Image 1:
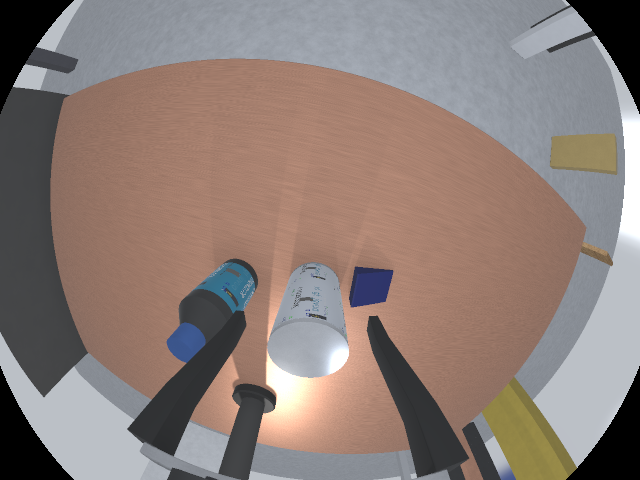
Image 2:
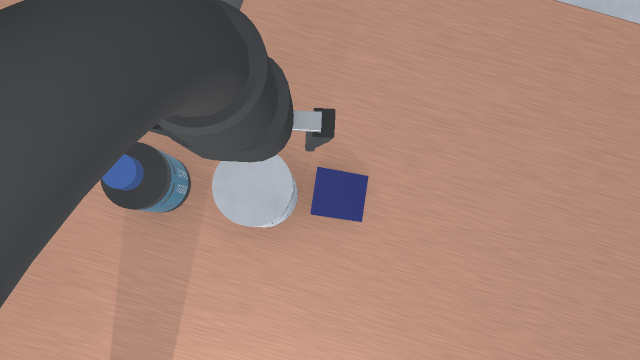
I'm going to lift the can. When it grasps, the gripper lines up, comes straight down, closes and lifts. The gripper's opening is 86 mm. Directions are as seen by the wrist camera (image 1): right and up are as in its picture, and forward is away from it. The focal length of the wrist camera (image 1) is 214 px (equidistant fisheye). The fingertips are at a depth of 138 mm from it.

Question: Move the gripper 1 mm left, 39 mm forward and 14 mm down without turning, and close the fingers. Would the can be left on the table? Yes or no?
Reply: No

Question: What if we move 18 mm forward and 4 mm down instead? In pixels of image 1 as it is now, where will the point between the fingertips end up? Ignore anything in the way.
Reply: (307, 319)

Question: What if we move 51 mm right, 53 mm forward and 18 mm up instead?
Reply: (364, 282)

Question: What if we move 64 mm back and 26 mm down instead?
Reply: (298, 419)

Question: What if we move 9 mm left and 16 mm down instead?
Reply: (293, 342)

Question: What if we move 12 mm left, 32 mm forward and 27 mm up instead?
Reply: (293, 276)

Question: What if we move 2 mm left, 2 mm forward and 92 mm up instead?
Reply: (302, 187)

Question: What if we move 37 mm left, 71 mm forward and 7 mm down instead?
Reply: (273, 302)

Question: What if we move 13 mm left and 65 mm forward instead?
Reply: (296, 298)
